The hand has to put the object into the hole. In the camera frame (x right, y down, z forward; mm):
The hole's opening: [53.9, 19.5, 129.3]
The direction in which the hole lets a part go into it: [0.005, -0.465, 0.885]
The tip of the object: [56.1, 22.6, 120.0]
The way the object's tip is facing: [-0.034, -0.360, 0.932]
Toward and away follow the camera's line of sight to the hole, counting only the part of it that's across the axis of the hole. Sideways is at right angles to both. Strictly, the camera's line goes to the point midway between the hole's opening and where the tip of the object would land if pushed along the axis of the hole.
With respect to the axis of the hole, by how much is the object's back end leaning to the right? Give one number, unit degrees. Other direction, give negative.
6
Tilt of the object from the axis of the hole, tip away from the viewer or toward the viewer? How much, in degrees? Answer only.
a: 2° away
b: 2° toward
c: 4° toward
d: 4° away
d
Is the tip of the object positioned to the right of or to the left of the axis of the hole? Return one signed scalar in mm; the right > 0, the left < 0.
2.8
